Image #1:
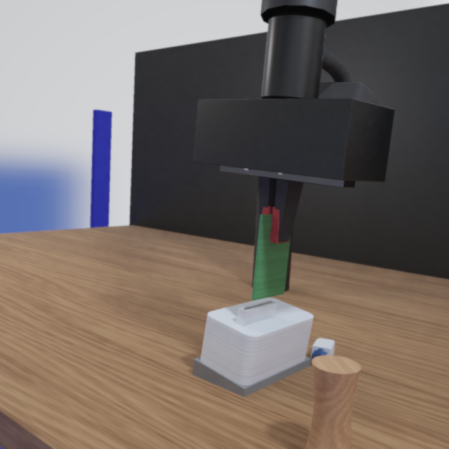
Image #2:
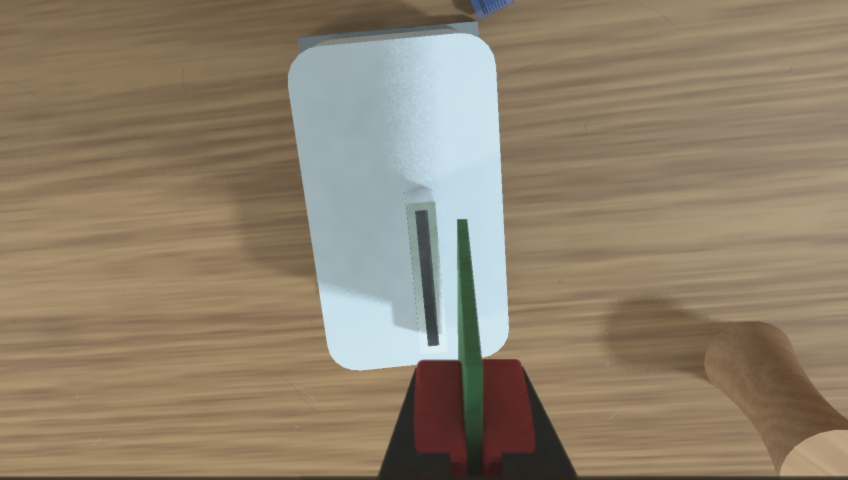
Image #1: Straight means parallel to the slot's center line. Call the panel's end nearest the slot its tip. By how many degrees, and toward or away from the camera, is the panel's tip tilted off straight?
3 degrees, toward the camera.
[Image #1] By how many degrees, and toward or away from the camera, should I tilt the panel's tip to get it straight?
3 degrees, away from the camera.
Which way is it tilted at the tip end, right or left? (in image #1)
right
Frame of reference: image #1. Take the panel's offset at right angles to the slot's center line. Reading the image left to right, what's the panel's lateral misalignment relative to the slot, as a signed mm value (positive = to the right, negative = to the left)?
+6.9 mm
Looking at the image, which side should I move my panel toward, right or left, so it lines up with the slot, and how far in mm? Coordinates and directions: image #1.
Left, 6.9 mm
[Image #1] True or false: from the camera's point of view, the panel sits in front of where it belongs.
True
